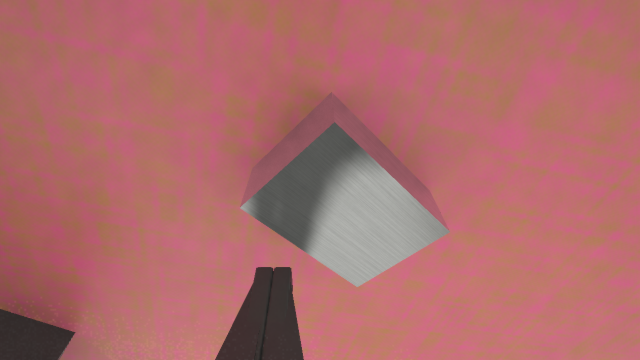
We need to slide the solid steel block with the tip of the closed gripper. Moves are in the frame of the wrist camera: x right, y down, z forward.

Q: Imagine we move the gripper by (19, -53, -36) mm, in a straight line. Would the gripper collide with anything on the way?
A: Yes

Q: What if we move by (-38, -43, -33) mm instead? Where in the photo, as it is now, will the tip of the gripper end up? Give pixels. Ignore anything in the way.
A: (96, 137)

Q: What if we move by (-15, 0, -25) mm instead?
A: (204, 307)

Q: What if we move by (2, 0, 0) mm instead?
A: (280, 277)

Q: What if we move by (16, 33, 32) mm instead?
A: (322, 330)
